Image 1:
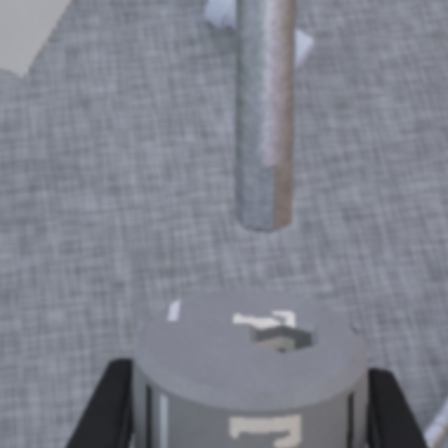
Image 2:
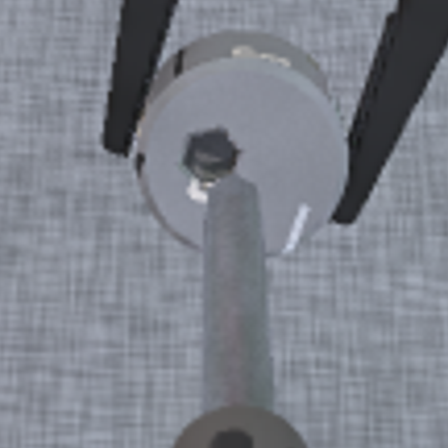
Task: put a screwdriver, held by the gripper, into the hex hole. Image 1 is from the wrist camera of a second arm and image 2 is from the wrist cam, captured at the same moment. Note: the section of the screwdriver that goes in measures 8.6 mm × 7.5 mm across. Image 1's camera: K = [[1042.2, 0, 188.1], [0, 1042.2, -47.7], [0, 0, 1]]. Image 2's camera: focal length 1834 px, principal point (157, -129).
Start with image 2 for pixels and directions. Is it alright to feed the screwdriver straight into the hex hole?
Not yet. Roll the screwdriver 18 degrees clockwise, as seen from its back end. Move the screwdriver 3 mm to the left. Then guide it straight in.
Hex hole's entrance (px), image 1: (283, 333)
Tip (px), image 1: (263, 222)
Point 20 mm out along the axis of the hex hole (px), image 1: (285, 203)
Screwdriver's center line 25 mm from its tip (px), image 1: (265, 54)
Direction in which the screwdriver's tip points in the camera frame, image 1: [-0.01, 0.99, 0.12]
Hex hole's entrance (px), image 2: (211, 159)
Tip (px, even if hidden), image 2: (233, 198)
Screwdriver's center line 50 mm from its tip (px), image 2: (236, 339)
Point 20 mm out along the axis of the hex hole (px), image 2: (210, 203)
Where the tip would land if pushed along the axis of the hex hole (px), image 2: (232, 161)
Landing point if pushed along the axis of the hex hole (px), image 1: (261, 335)
